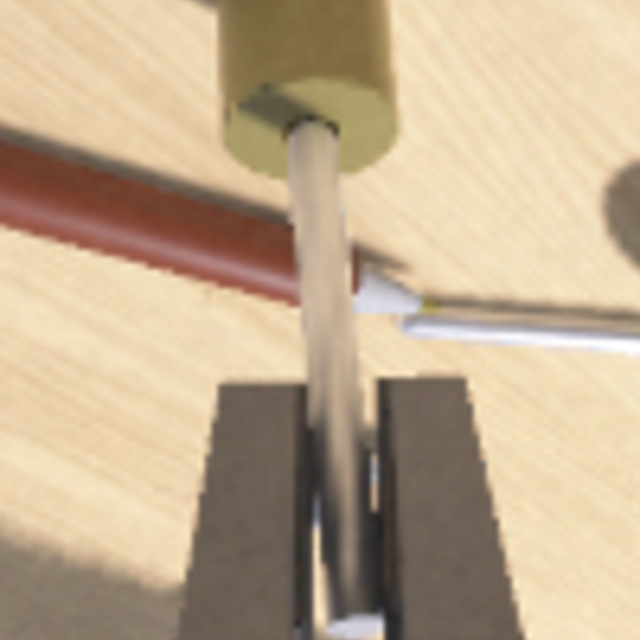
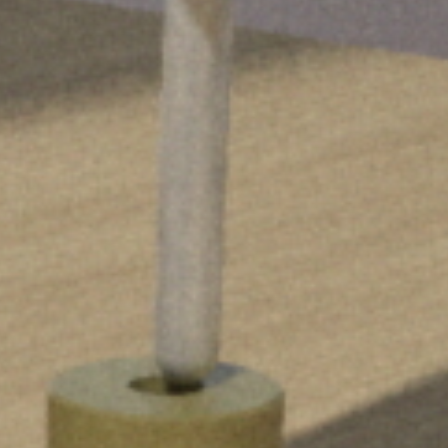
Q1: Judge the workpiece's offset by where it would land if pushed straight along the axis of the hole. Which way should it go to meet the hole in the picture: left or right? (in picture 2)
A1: Left
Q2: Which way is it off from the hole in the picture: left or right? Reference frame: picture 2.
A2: Right
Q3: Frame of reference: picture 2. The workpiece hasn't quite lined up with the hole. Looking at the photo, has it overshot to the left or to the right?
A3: It has overshot to the right.
